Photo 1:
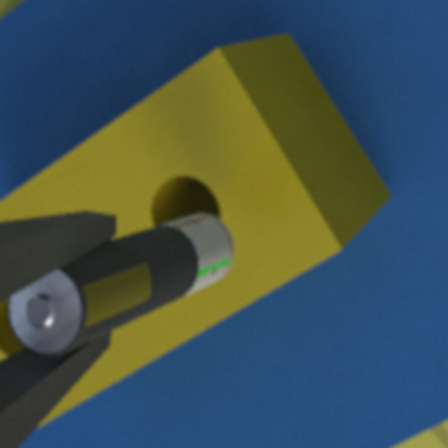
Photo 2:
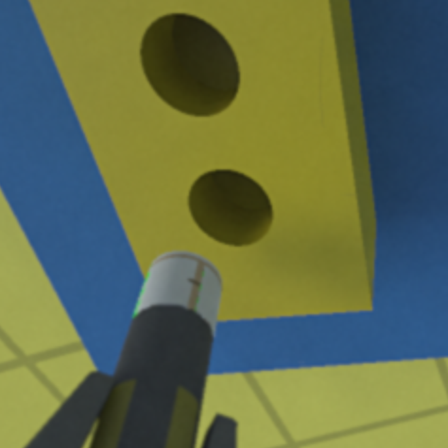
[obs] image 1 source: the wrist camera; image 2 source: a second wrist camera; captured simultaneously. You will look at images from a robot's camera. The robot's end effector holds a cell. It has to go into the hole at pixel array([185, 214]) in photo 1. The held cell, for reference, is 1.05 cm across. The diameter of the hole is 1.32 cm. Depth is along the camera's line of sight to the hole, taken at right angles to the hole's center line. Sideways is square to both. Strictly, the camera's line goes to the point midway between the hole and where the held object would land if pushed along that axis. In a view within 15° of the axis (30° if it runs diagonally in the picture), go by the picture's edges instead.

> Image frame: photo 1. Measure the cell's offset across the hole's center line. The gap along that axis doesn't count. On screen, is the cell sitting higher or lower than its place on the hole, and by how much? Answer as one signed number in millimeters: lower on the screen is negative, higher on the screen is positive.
-1.6 mm

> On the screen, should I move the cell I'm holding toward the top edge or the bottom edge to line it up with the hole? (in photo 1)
top

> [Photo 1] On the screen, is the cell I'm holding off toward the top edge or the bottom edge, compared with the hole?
bottom

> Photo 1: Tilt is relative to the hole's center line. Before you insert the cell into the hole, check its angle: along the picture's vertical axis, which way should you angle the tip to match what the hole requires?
Up

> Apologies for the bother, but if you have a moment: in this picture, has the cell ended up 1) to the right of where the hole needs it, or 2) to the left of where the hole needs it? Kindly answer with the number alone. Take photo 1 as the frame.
1

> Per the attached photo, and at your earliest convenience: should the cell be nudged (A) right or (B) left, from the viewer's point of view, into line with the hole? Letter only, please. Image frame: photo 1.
B

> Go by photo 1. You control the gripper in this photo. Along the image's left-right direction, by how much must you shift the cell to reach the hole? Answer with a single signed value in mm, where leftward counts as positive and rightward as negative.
+8.5 mm
